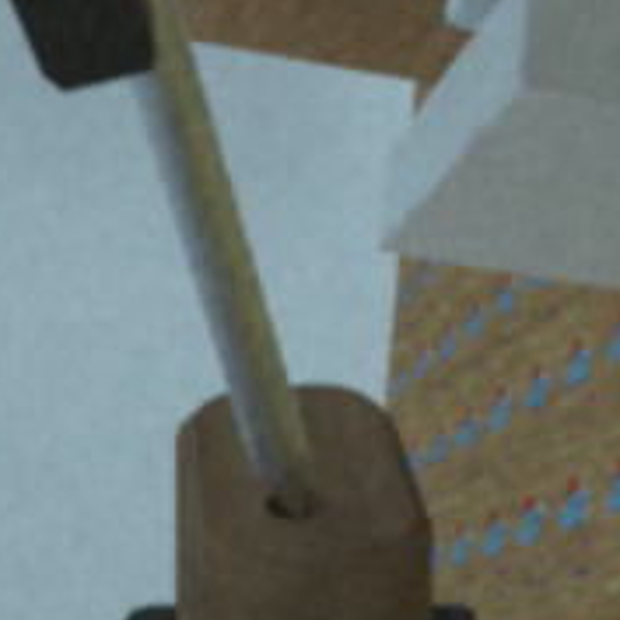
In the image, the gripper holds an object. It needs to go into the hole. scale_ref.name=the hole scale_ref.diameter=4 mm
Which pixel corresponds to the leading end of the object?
(298, 515)
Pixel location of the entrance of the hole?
(294, 503)
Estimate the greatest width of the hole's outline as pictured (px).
62 px
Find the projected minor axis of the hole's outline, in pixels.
32 px
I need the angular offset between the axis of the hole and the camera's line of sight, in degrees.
62°
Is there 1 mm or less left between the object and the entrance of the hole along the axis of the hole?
yes
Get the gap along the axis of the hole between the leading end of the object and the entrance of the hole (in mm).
0 mm
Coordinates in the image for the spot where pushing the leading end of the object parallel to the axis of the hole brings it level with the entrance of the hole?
(298, 518)
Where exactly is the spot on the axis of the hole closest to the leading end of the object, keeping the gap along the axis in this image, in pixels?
(294, 499)
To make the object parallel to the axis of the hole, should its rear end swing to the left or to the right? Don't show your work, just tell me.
right
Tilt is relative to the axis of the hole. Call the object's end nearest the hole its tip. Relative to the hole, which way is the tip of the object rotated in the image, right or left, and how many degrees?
Right, 12 degrees
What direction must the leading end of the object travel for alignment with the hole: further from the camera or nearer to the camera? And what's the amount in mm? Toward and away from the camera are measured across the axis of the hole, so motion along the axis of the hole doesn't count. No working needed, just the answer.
further, 2 mm
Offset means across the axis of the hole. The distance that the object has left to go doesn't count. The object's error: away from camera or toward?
Toward the camera.
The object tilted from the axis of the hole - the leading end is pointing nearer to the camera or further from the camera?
further
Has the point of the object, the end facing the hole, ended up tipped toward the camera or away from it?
Away from it
